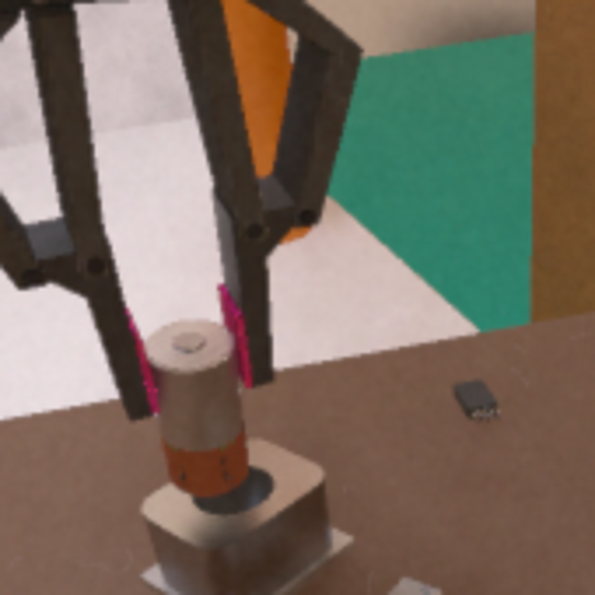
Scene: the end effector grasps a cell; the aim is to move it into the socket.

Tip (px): [209, 469]
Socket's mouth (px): [233, 489]
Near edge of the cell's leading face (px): [214, 496]
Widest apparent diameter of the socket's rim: 85 px
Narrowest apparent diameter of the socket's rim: 47 px
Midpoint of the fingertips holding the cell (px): [195, 383]
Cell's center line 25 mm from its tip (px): [199, 410]
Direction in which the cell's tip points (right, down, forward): [-0.04, 0.73, 0.68]
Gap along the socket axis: 13 mm
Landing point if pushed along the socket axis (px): [216, 499]
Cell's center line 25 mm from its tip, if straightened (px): [193, 403]
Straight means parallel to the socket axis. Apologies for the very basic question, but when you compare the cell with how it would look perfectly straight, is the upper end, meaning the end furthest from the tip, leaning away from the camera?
No
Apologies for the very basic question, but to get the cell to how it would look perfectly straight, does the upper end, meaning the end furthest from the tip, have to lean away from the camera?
Yes
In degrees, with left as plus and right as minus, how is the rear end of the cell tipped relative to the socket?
-3.1°
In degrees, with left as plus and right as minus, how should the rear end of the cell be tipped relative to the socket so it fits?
+3.1°
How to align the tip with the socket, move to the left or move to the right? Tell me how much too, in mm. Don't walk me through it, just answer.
6 mm right
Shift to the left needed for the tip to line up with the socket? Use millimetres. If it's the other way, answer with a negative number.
-6
